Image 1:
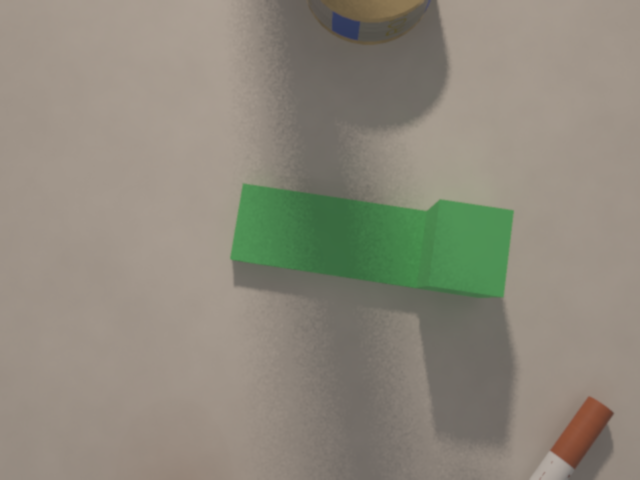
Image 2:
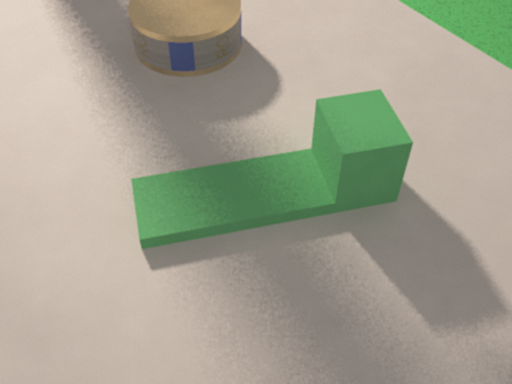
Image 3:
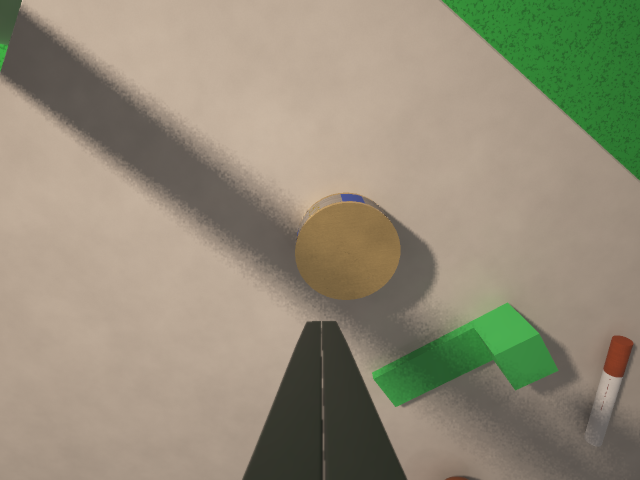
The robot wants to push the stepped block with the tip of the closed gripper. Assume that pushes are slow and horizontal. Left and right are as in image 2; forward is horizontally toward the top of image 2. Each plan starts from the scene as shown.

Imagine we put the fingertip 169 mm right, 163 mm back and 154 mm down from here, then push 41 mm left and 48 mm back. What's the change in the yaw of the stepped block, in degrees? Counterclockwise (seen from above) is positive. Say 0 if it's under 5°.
-21

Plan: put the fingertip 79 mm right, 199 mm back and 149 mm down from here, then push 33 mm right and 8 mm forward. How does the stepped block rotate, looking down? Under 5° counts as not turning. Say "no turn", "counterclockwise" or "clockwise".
no turn

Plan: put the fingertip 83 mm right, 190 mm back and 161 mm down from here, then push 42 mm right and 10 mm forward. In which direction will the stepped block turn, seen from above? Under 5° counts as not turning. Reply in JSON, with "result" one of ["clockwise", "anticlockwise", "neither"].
{"result": "clockwise"}

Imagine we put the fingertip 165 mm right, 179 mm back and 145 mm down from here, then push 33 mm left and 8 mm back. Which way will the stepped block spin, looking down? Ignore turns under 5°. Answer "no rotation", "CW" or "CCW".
no rotation

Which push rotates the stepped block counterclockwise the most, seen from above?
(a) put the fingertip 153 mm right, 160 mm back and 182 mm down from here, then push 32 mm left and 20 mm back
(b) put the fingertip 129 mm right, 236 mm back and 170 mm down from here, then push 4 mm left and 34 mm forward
(b)
